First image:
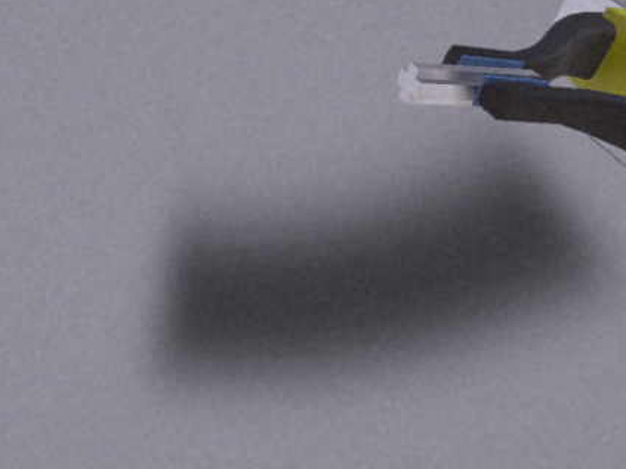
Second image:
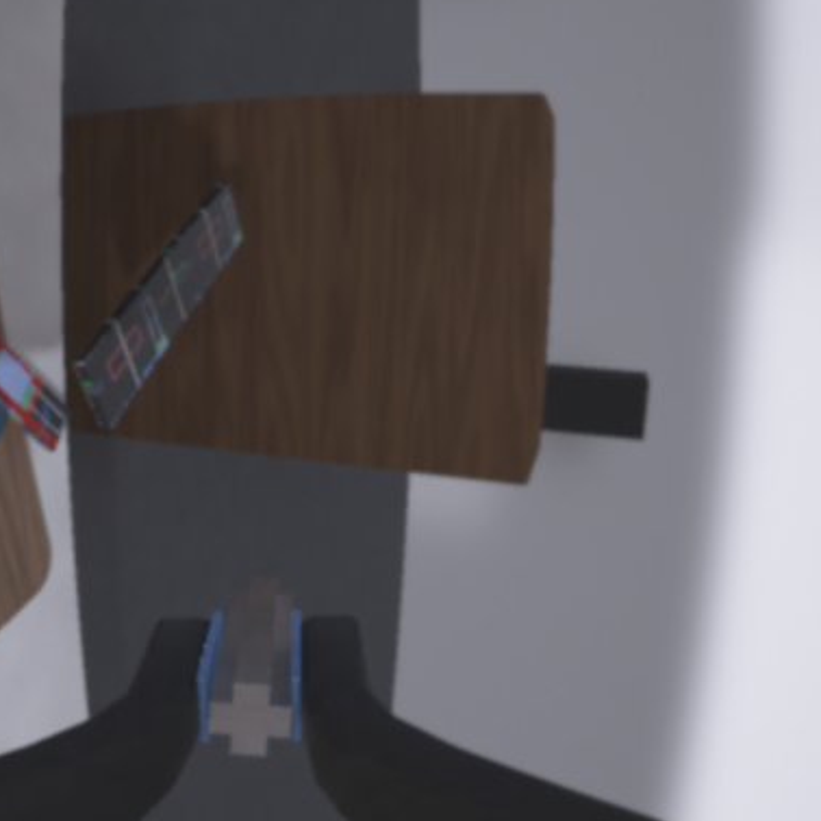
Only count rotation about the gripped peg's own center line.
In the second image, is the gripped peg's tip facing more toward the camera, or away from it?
Away
